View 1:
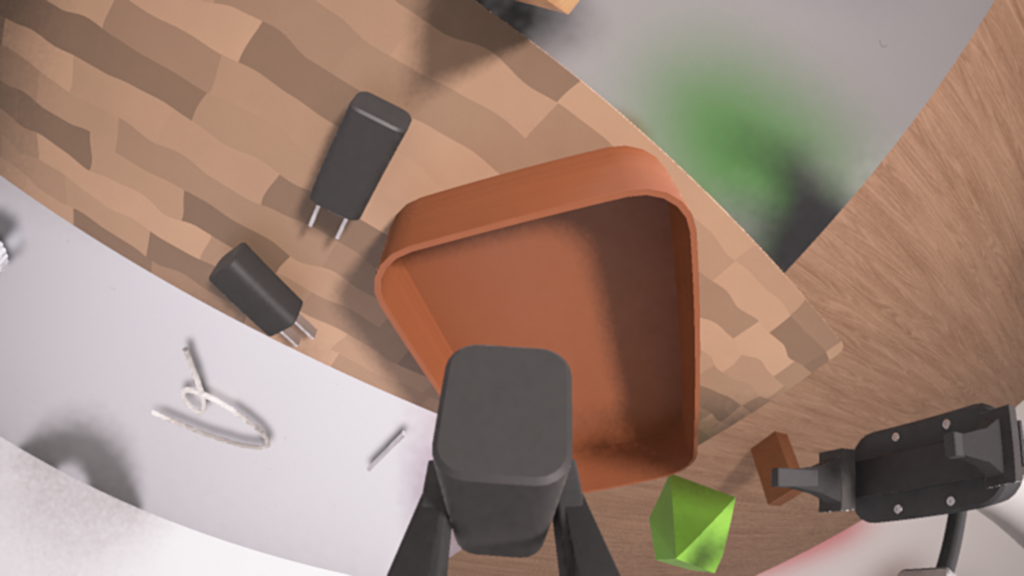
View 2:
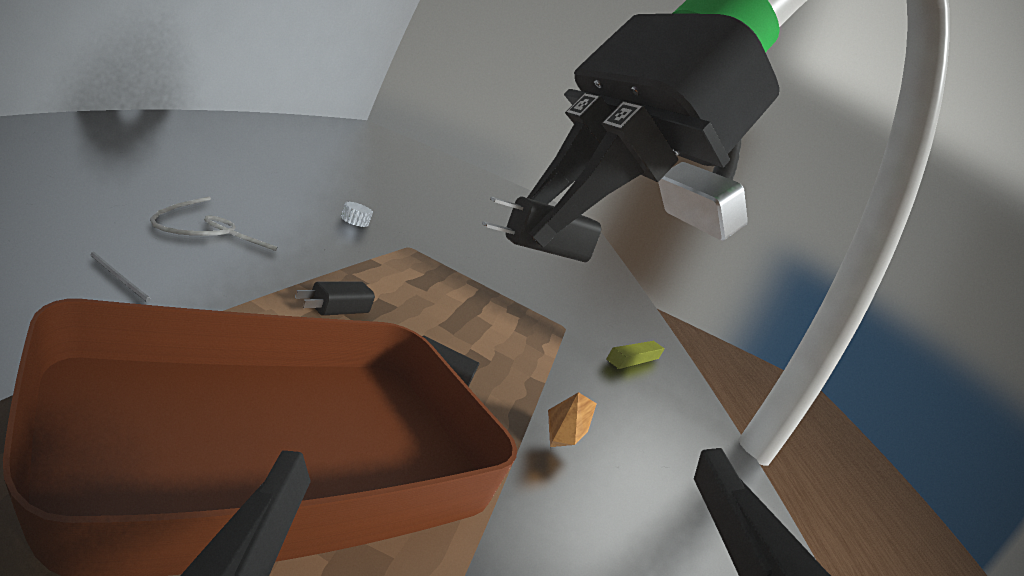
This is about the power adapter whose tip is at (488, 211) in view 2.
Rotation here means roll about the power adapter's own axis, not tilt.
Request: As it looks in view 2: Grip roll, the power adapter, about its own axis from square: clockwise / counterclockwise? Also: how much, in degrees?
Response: 4.5 degrees counterclockwise

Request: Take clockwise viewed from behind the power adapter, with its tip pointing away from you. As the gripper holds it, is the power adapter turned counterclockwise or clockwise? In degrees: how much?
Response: 4.5 degrees clockwise

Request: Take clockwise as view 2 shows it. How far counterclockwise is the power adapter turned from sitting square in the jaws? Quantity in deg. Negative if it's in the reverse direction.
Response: 4.5

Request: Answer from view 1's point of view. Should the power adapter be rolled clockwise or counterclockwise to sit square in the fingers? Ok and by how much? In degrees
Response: 4.5 degrees counterclockwise
